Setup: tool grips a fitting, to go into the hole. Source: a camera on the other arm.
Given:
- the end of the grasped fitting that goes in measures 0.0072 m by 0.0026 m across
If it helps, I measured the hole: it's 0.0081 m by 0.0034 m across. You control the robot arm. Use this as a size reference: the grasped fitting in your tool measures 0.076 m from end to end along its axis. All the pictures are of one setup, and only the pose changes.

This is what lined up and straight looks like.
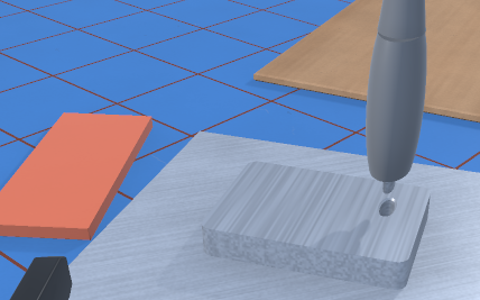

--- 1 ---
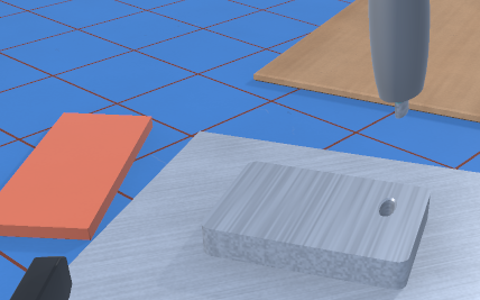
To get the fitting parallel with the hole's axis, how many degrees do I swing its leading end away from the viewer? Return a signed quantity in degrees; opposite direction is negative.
1

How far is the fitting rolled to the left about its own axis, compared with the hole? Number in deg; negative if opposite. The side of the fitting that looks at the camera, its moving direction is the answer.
5

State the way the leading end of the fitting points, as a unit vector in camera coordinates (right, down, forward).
[0.07, 0.84, 0.53]

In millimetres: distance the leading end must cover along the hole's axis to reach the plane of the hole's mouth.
20.8 mm
